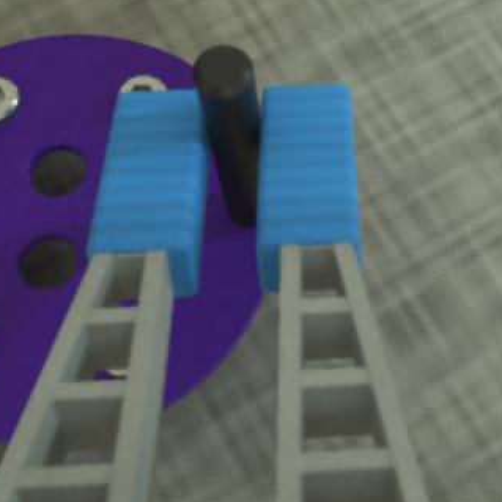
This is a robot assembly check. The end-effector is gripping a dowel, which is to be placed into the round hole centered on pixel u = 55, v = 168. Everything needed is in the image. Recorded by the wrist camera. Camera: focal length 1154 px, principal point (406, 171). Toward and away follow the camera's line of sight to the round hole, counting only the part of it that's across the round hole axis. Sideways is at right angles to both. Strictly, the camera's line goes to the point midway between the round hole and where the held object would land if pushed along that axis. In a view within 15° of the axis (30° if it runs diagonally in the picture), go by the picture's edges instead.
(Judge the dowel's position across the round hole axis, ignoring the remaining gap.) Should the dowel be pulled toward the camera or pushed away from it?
pushed

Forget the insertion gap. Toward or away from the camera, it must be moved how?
Away from the camera

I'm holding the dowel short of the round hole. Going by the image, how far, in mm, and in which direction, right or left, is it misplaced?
20 mm, right
